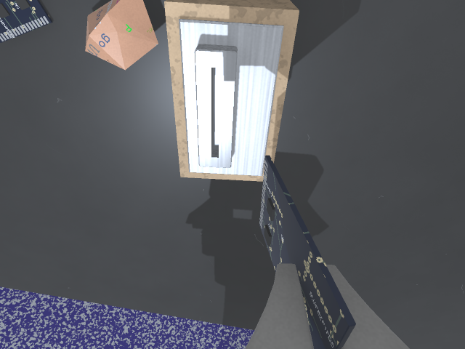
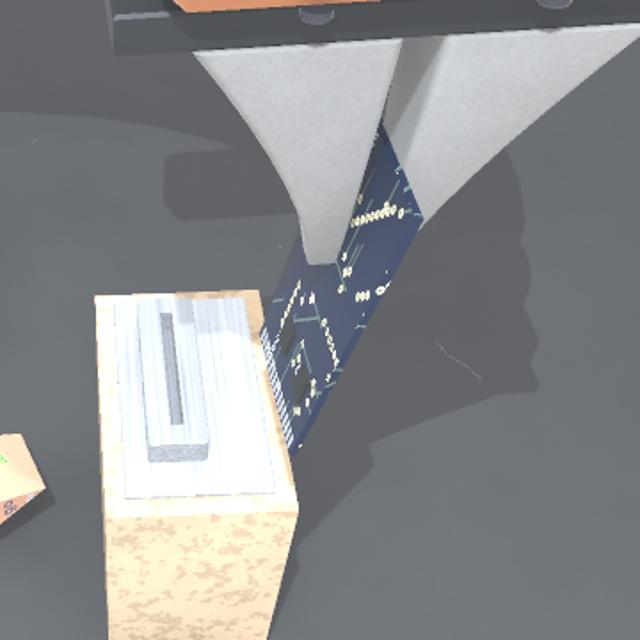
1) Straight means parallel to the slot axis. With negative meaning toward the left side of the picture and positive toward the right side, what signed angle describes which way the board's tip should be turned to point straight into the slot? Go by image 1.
+12°
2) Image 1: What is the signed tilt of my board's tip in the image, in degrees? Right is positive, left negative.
-12°
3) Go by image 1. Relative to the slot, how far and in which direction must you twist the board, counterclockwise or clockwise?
Twist it 2° clockwise.
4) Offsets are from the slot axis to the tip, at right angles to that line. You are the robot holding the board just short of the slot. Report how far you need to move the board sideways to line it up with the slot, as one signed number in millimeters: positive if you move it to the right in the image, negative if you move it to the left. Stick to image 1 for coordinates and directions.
-19.4 mm
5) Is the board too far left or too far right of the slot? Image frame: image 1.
right
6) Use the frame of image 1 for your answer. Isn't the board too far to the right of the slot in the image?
Yes
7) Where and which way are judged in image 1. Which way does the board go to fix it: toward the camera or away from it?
Toward the camera, 24.9 mm.
